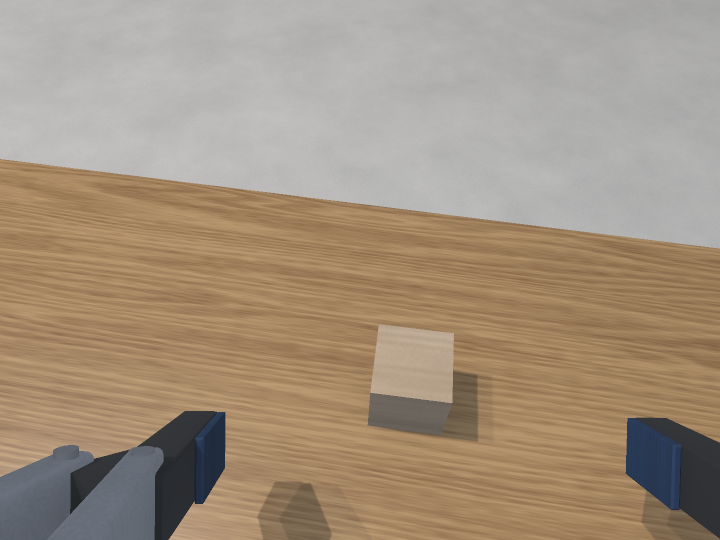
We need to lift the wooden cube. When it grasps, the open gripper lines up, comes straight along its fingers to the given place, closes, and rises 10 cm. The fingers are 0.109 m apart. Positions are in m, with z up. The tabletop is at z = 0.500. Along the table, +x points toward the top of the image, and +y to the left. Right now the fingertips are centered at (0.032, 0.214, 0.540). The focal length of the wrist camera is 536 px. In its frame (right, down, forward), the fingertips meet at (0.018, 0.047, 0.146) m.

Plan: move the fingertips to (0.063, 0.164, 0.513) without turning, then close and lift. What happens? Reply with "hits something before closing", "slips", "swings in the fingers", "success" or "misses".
hits something before closing

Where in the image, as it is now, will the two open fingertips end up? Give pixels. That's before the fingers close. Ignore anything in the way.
(397, 382) and (708, 387)

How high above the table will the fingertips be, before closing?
0.013 m

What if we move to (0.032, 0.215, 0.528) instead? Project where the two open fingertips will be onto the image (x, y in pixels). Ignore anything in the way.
(231, 456) and (606, 461)

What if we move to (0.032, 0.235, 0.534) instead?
(153, 448) and (541, 453)

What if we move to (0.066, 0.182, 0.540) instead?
(345, 334) and (693, 340)

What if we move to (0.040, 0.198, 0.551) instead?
(284, 394) and (692, 400)
